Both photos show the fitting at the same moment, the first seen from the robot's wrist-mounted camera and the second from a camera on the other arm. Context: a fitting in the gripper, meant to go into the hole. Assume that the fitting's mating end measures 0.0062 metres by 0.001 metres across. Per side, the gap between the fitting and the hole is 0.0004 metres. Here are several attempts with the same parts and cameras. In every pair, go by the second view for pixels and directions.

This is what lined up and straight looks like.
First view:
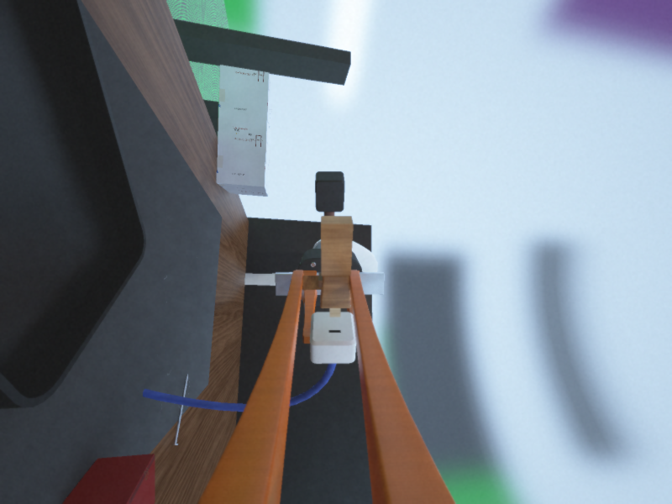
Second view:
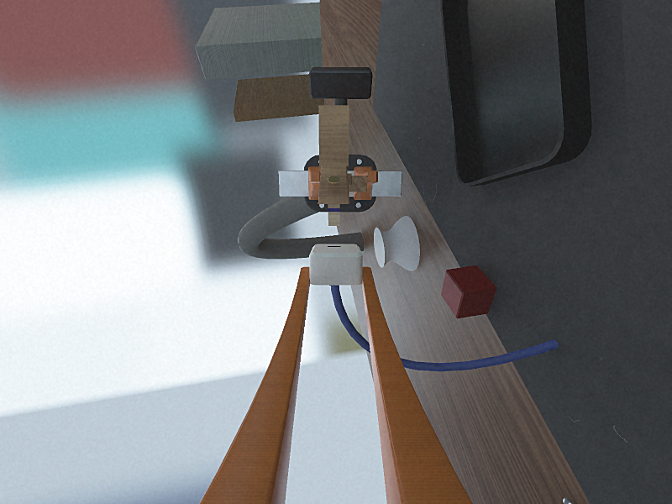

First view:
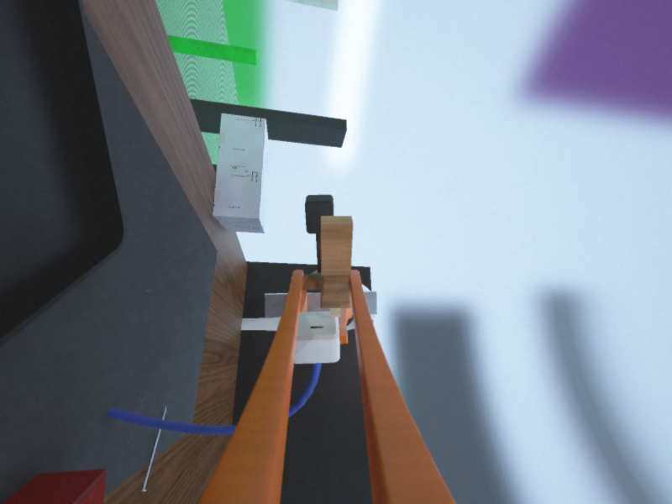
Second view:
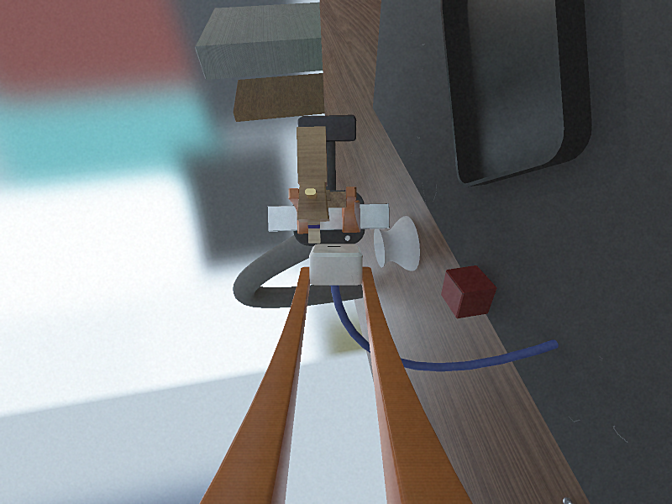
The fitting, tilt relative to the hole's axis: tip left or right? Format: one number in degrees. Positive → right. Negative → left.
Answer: 1

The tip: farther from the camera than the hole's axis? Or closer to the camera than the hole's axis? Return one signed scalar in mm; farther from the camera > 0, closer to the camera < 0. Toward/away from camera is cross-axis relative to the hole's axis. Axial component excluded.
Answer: -5.5

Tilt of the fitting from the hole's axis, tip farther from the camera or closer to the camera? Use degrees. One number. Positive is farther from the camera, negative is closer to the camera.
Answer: -11
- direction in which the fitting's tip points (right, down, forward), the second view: [0.02, 1.00, 0.01]
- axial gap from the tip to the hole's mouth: 2.9 mm

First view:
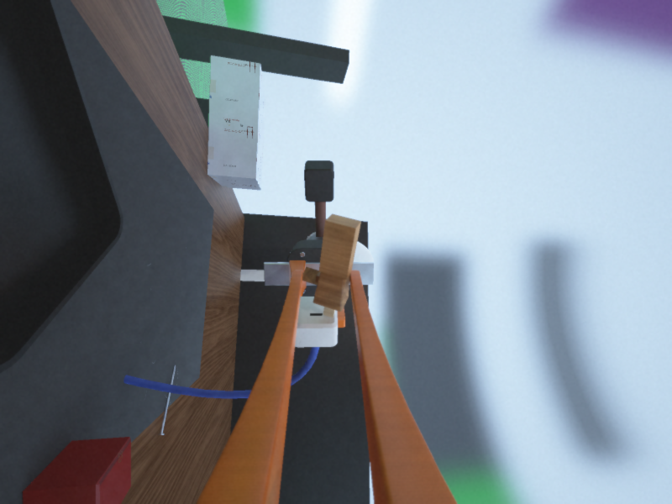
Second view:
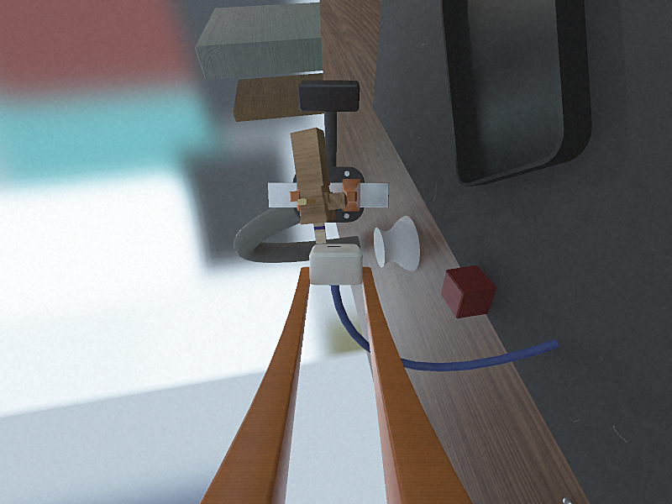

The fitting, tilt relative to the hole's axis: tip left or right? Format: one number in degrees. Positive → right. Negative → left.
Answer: 7

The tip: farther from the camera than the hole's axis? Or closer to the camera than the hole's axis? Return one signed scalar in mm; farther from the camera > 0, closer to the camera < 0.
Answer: 3.0

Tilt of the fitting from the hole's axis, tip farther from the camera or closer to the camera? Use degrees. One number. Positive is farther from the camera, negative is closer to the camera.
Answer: -1
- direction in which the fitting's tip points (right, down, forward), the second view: [0.12, 0.98, 0.19]
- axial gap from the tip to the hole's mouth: 1.3 mm
